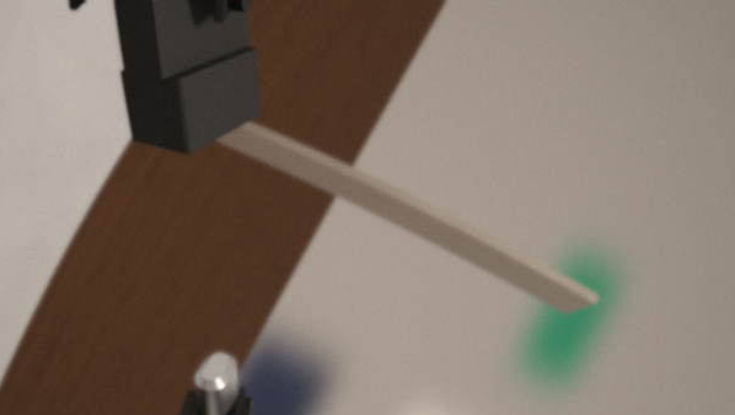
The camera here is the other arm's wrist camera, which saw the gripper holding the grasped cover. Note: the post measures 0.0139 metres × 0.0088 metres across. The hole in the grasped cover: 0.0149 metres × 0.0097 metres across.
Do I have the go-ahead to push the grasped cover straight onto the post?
No. Swing the grasped cover's tail end 5° to the right, pivoting on its leading end. Turn it 15° anticlockwise, as seen from its tail end. Move the grasped cover 1.2 mm to the right and 2.6 mm further from the camera. Then guide it straight on.
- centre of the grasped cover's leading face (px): (197, 126)
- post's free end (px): (215, 366)
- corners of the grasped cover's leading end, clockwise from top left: (129, 140), (204, 103), (263, 115), (189, 156)
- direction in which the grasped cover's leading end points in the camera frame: [0.02, 0.75, 0.66]
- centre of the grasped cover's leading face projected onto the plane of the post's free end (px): (211, 373)
